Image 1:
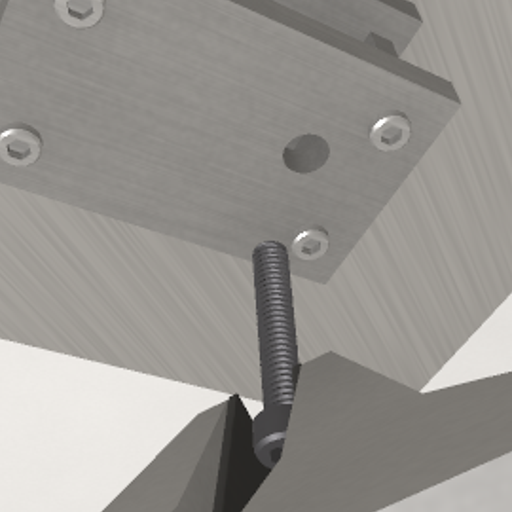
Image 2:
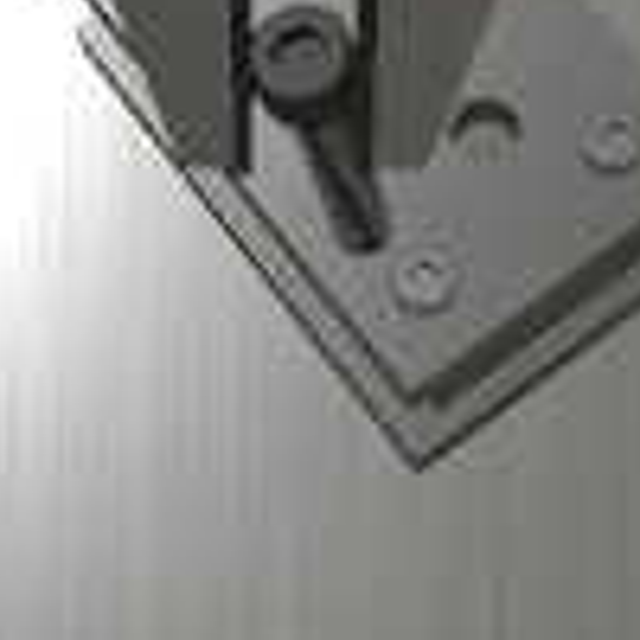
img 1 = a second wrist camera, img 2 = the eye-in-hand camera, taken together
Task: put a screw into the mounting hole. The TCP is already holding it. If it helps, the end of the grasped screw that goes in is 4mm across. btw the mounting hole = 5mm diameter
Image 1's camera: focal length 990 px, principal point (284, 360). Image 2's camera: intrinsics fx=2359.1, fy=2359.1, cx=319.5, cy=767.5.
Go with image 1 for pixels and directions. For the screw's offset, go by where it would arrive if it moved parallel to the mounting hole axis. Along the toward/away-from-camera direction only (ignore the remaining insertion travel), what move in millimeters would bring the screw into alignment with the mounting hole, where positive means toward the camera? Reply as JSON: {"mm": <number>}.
{"mm": 10}
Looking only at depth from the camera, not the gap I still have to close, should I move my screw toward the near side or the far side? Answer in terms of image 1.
Toward the near side.
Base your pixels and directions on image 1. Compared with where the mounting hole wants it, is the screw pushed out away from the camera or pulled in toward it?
Pushed out
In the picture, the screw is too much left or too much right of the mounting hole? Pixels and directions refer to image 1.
Too much left
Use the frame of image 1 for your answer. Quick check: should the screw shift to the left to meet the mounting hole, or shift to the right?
It should shift to the right.
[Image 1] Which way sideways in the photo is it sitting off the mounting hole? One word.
left
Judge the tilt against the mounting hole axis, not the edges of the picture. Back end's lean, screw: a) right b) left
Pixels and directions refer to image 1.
b
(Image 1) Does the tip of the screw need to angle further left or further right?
Further left
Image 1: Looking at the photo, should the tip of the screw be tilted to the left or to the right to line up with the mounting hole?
To the left.
